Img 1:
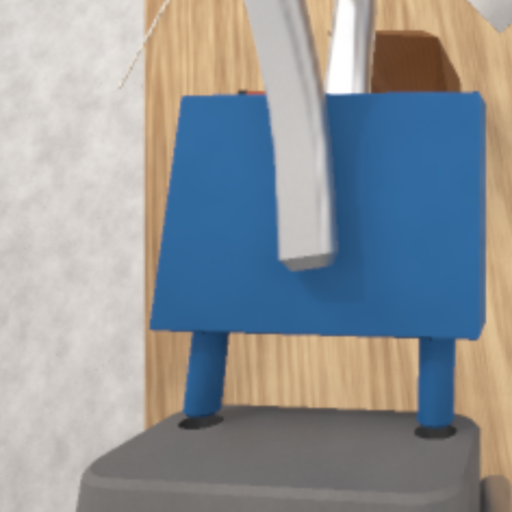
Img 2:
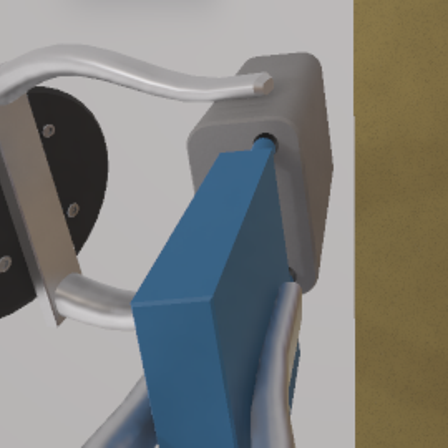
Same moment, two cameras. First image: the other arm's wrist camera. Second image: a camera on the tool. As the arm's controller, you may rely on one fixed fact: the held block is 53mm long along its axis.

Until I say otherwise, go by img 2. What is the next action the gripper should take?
It's lined up and straight, so slide it straight in.
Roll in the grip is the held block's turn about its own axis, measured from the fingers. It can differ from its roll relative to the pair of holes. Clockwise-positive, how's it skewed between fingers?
-5°
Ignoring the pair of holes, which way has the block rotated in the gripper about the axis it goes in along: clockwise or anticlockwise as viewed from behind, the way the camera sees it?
anticlockwise
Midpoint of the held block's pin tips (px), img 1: (316, 417)
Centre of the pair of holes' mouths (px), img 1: (315, 426)
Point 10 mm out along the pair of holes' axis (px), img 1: (320, 359)
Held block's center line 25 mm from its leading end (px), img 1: (327, 257)
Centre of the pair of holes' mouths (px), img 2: (275, 212)
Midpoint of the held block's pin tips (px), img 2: (274, 215)
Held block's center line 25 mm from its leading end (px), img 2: (249, 296)
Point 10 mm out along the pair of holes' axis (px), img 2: (266, 239)
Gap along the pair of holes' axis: 1 mm
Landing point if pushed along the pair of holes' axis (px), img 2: (275, 212)
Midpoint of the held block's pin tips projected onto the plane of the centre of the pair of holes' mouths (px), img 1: (315, 426)
